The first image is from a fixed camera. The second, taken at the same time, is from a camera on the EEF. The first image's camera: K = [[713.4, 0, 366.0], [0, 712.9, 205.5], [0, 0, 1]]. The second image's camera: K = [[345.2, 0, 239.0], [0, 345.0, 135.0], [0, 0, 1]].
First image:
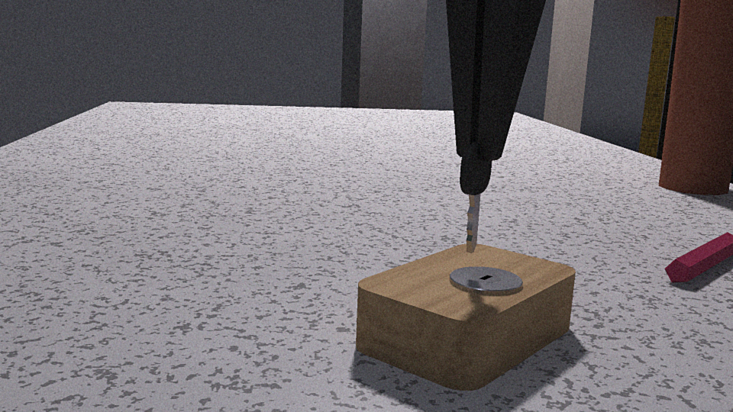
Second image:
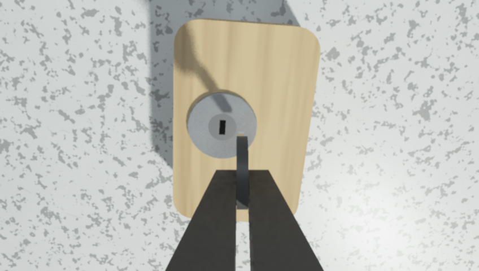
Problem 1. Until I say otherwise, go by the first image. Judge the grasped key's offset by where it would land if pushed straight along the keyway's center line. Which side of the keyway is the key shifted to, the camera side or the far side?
The far side, 3.2 mm.

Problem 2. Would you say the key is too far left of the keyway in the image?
Yes

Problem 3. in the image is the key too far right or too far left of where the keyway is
too far left

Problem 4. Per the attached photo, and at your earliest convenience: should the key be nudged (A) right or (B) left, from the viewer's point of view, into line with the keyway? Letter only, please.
A
